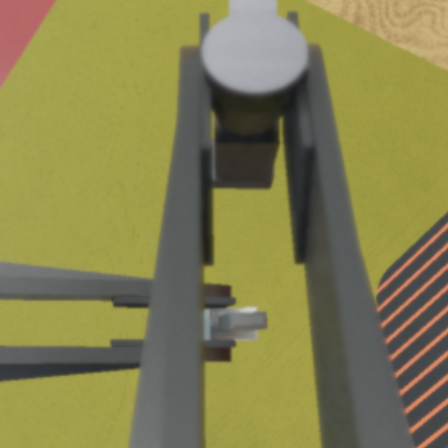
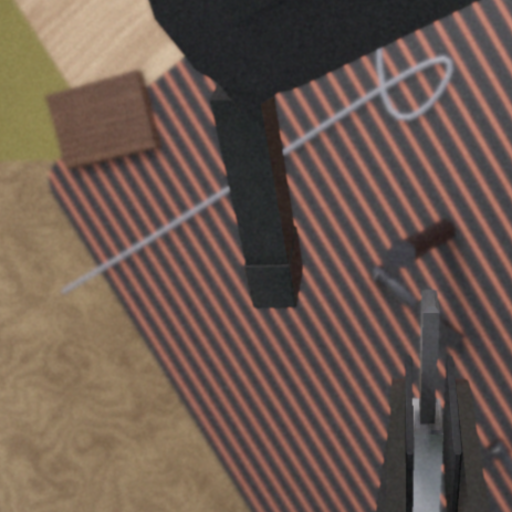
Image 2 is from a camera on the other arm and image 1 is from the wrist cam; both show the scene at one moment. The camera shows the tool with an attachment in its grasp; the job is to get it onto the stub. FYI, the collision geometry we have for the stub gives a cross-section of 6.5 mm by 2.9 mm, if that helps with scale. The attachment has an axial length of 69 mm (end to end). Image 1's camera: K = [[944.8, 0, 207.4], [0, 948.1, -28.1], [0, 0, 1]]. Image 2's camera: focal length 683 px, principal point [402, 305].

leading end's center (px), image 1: [241, 169]
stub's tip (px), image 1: [249, 320]
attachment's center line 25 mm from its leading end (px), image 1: [244, 138]
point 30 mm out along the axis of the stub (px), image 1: [271, 315]
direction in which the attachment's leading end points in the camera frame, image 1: [0.01, 0.39, 0.92]
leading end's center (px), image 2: [279, 287]
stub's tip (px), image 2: [430, 297]
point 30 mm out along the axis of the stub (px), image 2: [435, 135]
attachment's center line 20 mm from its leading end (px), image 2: [260, 186]
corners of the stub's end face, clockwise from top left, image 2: [425, 289], [433, 289], [435, 306], [427, 306]
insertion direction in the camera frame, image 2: [0.00, 0.79, 0.61]
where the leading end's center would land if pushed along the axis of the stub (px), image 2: [281, 303]
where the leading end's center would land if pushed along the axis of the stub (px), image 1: [239, 172]
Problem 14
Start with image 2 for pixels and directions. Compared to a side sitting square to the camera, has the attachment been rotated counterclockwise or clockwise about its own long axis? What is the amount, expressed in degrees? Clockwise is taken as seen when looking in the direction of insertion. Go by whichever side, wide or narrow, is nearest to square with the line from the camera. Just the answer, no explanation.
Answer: 14° clockwise
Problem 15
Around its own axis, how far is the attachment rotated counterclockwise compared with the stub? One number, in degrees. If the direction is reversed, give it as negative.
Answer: -1
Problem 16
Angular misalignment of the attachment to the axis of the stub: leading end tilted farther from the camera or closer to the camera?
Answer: farther
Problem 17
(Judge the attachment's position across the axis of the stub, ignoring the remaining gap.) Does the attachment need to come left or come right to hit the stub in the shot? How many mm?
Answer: Right, 25.8 mm
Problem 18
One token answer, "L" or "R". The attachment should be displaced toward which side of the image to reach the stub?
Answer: R
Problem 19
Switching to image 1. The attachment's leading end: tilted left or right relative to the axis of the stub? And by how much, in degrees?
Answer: 4° right
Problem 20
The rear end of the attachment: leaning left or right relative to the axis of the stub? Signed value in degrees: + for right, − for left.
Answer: -4
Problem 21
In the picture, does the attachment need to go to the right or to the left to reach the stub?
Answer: It needs to go to the right.
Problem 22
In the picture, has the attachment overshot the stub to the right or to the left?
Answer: It has overshot to the left.
